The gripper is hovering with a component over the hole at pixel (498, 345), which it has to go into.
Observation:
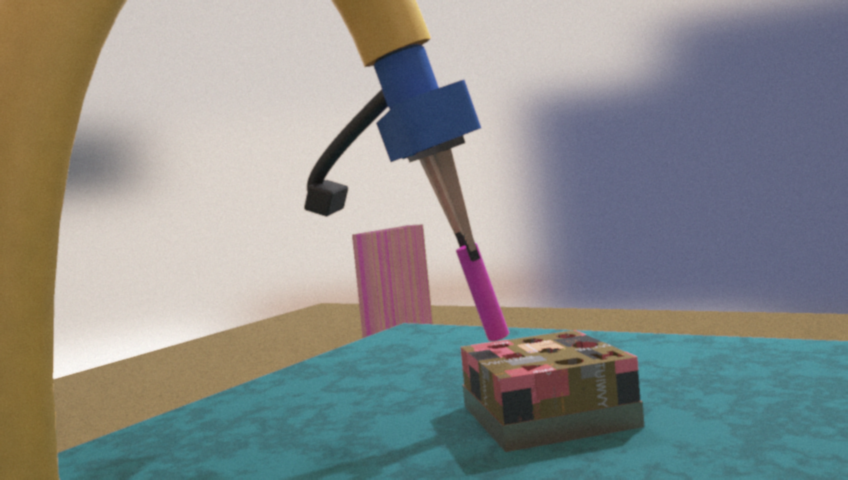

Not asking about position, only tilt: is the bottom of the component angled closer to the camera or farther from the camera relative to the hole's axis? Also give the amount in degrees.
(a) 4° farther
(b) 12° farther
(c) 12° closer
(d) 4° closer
a
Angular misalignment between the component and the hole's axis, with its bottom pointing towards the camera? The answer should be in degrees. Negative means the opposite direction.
-4
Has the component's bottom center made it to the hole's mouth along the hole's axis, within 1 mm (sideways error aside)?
no
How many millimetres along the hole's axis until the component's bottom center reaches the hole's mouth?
10.4 mm
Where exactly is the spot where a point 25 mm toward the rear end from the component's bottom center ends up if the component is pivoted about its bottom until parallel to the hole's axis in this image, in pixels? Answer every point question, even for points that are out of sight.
(496, 307)
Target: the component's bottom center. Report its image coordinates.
(498, 337)
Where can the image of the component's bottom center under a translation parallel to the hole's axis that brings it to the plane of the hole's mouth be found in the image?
(499, 349)
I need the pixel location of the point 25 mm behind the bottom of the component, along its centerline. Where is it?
(488, 309)
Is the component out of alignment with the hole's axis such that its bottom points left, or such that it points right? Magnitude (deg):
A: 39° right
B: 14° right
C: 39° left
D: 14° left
B
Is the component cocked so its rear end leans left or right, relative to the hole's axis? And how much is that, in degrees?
14° left
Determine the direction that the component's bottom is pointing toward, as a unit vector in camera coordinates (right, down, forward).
[0.34, 0.93, 0.12]
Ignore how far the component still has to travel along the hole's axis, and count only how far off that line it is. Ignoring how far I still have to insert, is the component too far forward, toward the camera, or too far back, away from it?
It's too far forward.
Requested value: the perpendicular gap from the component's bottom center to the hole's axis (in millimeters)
12.3
